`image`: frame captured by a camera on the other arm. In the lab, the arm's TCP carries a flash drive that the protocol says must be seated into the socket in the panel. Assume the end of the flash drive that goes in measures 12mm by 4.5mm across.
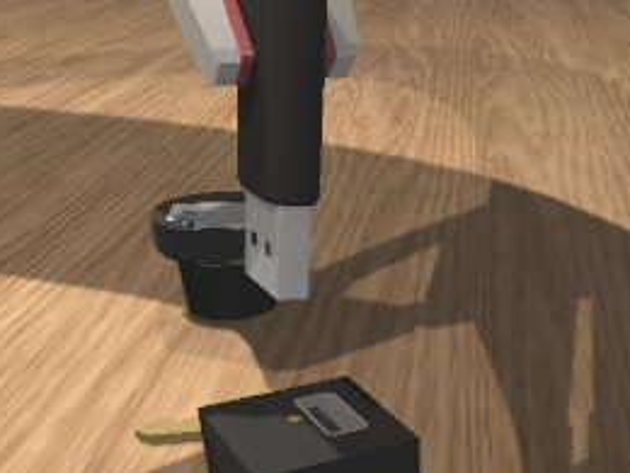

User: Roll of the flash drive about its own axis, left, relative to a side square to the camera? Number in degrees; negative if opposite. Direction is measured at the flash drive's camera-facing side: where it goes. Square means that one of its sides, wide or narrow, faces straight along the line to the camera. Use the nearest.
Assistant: -21
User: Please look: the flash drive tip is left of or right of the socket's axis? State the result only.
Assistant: Left
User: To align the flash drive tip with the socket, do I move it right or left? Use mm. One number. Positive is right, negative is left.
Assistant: 5.8
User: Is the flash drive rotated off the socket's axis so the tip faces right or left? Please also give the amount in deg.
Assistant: Left, 7°
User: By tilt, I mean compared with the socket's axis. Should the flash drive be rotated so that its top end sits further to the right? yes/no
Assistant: no
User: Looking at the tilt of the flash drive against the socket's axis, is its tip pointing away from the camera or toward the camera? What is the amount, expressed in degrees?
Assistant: Toward, 2°
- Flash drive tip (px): (276, 286)
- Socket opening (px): (330, 413)
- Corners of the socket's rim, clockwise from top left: (297, 400), (330, 393), (365, 426), (331, 434)
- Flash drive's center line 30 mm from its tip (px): (281, 36)
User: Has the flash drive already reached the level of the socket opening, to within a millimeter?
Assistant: No
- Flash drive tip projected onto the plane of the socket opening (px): (290, 416)
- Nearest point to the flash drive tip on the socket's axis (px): (319, 284)
